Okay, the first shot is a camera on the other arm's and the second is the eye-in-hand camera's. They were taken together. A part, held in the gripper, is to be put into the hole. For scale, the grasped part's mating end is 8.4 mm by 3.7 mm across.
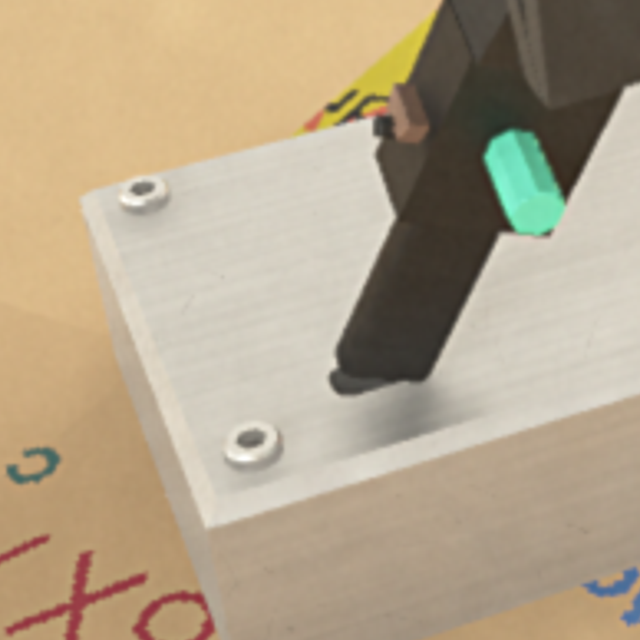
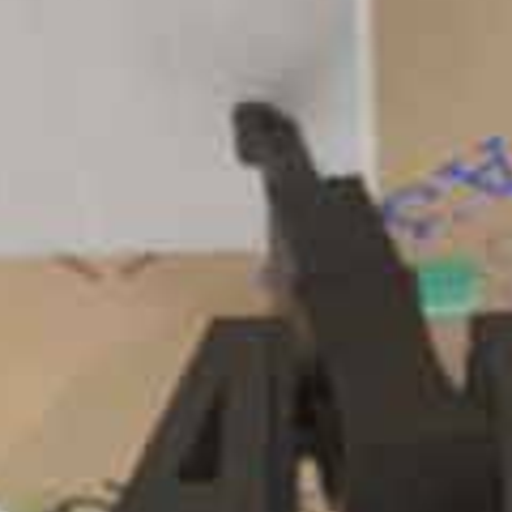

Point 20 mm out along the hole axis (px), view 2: (251,310)
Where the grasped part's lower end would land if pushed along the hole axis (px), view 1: (384,386)
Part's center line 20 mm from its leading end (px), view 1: (467,184)
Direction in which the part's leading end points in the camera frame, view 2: [-0.21, -0.50, 0.84]
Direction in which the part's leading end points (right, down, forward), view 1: [-0.39, 0.74, 0.54]
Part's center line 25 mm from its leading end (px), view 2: (329,285)
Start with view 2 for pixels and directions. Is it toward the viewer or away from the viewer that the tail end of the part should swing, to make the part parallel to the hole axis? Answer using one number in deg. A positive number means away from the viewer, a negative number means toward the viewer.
+24
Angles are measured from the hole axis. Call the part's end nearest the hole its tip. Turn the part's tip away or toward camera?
toward
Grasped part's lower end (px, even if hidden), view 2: (279,156)
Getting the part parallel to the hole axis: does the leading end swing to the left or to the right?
Right
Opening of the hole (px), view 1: (382,370)
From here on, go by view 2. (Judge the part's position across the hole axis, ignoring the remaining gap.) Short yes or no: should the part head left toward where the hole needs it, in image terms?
Yes
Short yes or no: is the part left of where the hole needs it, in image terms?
No
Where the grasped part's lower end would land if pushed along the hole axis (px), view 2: (280,138)
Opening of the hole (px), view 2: (257,135)
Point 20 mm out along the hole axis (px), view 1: (354,172)
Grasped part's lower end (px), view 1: (381,365)
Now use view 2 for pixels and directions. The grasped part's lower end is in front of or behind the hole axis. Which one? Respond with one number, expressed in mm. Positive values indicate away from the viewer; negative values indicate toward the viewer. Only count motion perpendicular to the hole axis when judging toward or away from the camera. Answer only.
+0.3
